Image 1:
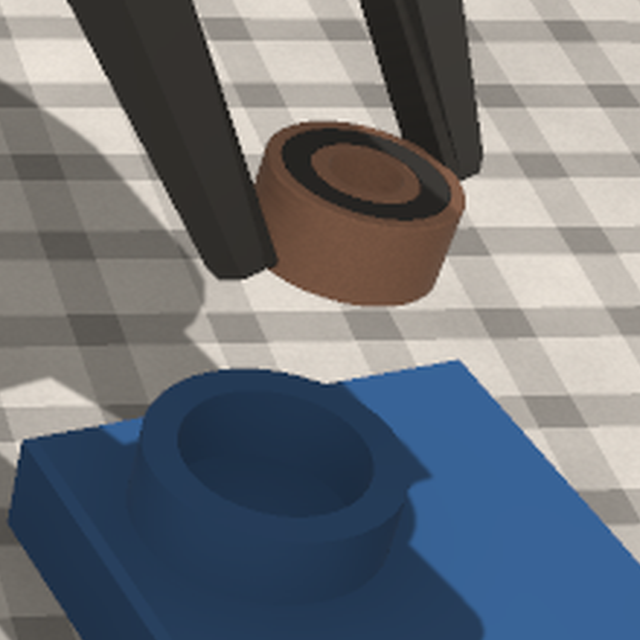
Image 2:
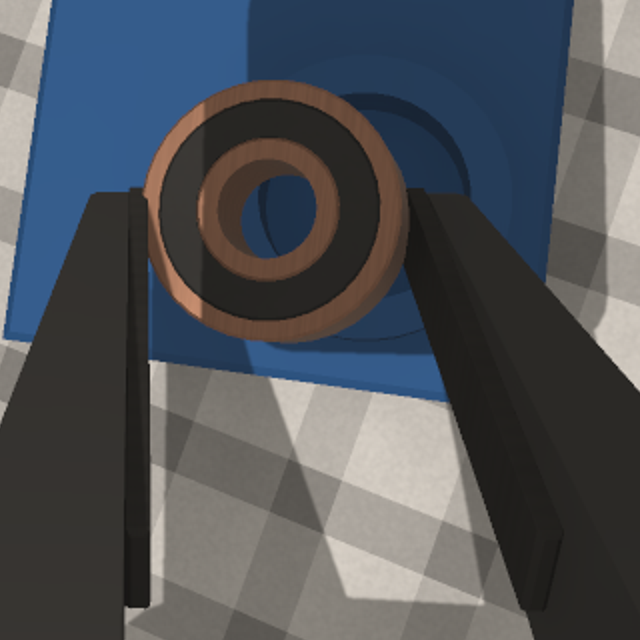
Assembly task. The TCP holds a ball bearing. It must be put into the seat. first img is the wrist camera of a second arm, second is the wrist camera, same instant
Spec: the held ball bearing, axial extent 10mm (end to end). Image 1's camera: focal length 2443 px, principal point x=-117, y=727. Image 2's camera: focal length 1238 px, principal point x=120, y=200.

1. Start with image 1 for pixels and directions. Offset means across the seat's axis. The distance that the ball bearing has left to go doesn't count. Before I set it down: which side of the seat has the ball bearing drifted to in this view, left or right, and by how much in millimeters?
Right, 0.9 millimeters

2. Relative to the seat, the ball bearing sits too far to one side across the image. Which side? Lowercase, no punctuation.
right

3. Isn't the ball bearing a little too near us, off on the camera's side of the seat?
No

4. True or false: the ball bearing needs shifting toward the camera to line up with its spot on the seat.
True

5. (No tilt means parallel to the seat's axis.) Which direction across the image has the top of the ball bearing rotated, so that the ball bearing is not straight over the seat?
Right

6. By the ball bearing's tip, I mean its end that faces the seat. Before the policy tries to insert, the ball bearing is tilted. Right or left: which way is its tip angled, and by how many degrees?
Left, 4 degrees

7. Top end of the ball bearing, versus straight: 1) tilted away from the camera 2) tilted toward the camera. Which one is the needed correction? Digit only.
2

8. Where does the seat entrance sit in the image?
x=275, y=452

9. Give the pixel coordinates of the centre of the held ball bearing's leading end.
x=338, y=250

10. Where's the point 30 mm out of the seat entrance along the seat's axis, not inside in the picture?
x=332, y=242

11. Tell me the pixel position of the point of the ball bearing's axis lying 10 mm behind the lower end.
x=365, y=174

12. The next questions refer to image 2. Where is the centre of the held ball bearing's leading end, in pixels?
x=286, y=220

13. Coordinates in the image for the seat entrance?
x=362, y=194

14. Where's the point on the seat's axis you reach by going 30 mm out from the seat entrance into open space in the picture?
x=357, y=151

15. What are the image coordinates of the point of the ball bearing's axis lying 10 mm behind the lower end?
x=266, y=208

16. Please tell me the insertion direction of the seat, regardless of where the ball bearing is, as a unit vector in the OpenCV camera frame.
[0.21, 0.13, 0.97]

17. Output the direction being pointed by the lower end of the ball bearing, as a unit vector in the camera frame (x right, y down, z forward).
[0.30, 0.12, 0.95]

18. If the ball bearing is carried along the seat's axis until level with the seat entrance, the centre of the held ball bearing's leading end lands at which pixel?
x=302, y=243

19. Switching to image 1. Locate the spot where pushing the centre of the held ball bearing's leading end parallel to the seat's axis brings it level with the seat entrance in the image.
x=294, y=411

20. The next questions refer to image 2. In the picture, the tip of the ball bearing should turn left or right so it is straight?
left
